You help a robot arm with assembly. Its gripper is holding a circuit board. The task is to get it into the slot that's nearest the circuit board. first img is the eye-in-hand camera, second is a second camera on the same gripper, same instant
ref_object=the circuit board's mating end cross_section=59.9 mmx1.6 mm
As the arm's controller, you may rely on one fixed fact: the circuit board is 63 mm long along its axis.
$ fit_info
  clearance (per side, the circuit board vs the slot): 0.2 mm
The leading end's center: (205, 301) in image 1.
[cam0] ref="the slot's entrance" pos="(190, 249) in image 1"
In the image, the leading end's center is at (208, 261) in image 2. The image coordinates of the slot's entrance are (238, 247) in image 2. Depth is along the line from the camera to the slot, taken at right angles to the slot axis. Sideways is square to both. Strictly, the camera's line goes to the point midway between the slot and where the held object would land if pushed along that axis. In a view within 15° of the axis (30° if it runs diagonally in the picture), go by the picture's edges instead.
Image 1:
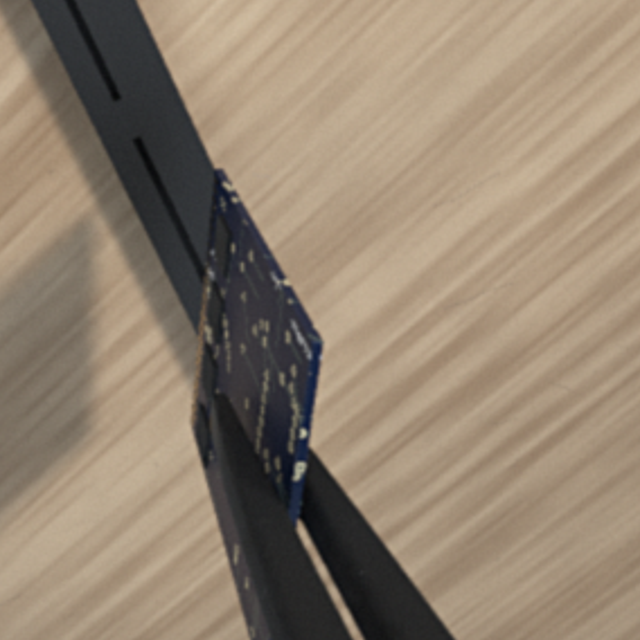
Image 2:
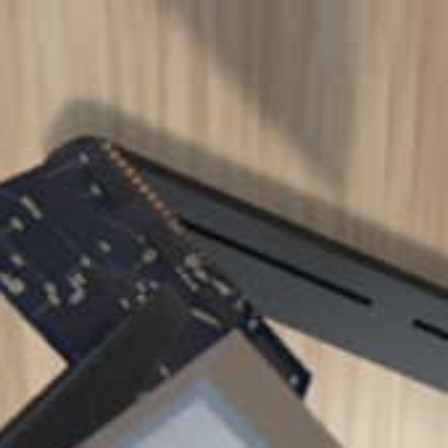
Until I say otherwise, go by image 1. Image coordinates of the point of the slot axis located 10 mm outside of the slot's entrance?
(202, 268)
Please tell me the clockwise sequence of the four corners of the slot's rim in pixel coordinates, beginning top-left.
(133, 142), (141, 138), (243, 350), (235, 353)
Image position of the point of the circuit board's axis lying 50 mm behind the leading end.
(268, 466)
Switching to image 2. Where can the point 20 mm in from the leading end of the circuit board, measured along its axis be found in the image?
(181, 293)
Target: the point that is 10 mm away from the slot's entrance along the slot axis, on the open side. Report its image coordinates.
(226, 263)
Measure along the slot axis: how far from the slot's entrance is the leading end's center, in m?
0.0186 m
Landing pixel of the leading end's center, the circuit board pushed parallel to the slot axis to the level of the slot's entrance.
(232, 231)
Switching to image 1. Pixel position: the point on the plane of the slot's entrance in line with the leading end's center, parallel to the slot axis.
(183, 262)
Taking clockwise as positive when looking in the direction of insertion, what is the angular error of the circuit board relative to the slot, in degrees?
27.4°
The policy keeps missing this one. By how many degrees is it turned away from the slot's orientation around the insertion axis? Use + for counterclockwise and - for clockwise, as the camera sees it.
-27.4°
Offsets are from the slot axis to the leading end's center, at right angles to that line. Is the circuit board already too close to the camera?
No
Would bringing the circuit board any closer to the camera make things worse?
No
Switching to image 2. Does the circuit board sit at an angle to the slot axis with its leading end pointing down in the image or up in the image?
Down
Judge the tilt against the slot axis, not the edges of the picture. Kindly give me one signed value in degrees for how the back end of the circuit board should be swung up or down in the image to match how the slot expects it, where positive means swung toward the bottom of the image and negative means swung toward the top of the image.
+4.4°
